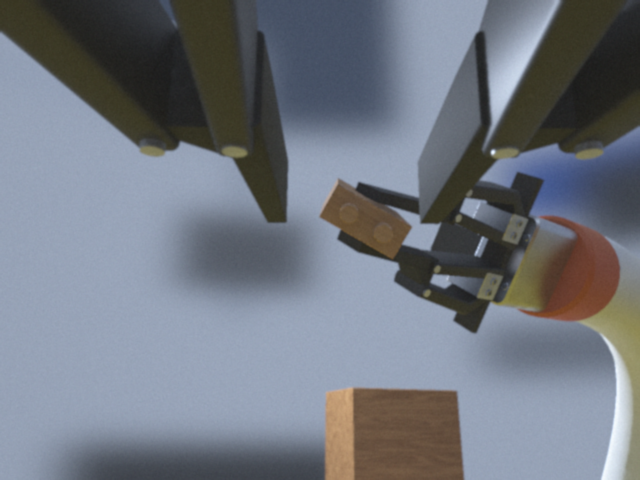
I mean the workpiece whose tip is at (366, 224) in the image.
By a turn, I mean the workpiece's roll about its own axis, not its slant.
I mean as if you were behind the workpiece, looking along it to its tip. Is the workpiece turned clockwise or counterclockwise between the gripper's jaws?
counterclockwise

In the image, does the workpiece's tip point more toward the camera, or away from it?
toward

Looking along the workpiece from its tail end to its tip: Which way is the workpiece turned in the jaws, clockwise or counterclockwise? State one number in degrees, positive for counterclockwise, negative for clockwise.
10
